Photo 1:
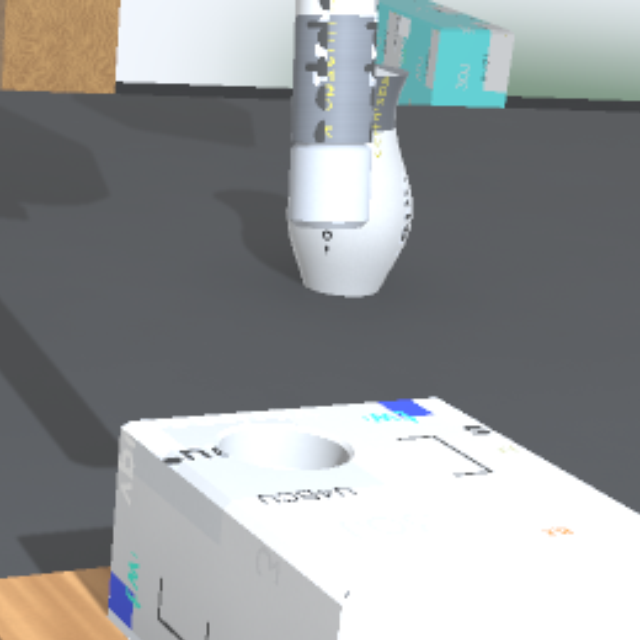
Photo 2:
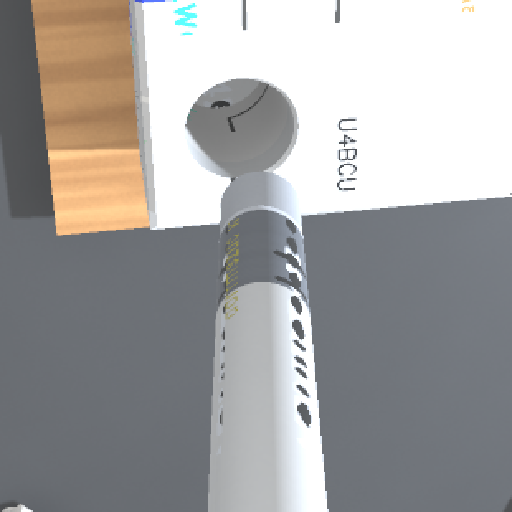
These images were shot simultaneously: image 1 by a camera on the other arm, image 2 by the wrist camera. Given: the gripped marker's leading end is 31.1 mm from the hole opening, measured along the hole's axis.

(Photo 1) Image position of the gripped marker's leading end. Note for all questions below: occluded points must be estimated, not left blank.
(328, 226)
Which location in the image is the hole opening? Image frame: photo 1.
(284, 446)
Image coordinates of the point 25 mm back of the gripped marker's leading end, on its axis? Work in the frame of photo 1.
(335, 37)
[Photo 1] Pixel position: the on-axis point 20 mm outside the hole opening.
(298, 309)
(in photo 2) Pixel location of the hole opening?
(240, 130)
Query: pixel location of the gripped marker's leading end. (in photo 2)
(260, 202)
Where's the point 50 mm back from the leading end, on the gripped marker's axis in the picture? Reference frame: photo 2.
(266, 459)
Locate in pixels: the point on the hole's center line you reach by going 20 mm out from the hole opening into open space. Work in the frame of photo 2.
(259, 189)
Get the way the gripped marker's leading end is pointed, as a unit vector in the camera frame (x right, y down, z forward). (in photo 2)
[0.06, -0.39, 0.92]
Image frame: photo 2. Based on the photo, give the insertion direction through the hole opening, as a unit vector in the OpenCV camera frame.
[-0.09, -0.39, 0.92]
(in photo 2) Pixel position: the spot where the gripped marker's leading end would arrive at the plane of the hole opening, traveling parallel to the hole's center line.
(229, 109)
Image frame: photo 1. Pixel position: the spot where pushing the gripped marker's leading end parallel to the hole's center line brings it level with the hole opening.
(304, 439)
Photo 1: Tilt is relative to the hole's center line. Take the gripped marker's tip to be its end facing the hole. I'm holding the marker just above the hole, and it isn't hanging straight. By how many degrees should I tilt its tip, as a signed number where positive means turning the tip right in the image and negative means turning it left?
-4.1°
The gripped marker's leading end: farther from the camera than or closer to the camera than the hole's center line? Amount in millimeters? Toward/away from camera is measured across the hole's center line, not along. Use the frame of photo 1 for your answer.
Farther, 3.6 mm
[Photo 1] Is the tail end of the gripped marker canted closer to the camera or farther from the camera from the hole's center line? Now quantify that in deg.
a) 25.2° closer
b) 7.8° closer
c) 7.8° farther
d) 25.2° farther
c
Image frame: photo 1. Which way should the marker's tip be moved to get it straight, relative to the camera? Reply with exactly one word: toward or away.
away
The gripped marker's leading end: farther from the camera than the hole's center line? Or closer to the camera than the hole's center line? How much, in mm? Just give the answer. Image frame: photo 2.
Closer, 4.5 mm
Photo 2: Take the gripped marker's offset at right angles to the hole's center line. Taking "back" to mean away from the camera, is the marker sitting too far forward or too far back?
too far forward
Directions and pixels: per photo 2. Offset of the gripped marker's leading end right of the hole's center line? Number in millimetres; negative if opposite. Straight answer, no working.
-0.6
